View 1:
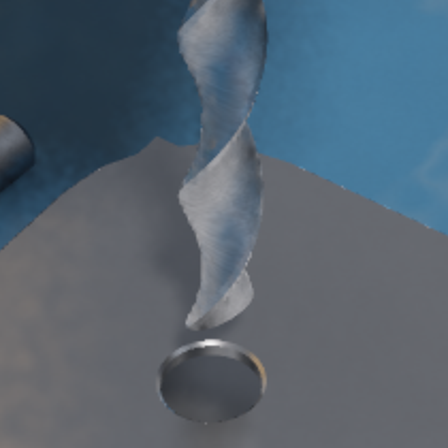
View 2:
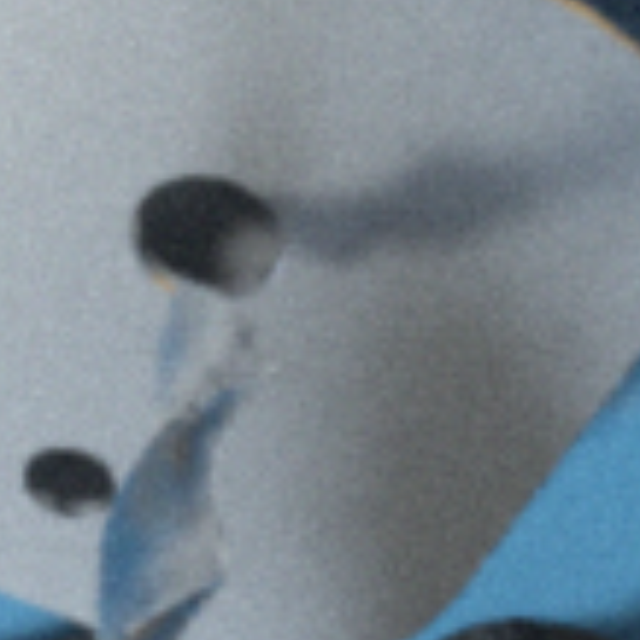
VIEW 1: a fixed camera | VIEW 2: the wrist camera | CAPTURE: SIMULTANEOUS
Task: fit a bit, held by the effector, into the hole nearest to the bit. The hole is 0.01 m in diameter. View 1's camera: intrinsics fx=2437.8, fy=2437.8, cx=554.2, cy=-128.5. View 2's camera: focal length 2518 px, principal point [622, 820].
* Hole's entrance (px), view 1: [211, 380]
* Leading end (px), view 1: [220, 307]
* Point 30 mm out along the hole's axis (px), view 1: [215, 153]
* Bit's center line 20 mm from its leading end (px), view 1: [221, 161]
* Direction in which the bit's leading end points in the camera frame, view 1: [-0.09, 0.78, 0.62]
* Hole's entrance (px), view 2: [208, 241]
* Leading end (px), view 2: [223, 321]
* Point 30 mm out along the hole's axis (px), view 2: [156, 532]
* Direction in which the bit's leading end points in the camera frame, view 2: [0.04, -0.74, 0.67]
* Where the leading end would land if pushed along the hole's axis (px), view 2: [235, 248]
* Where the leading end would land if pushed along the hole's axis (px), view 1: [218, 367]

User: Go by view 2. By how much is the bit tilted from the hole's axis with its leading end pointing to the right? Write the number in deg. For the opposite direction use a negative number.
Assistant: +3

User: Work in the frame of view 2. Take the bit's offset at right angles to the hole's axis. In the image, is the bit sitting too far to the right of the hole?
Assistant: Yes

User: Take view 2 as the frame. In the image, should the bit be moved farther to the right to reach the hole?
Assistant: No

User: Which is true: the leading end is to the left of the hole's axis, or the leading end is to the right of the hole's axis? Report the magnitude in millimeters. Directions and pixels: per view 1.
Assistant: Right, 0.7 mm

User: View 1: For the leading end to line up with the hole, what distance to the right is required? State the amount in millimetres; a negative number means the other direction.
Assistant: -0.7
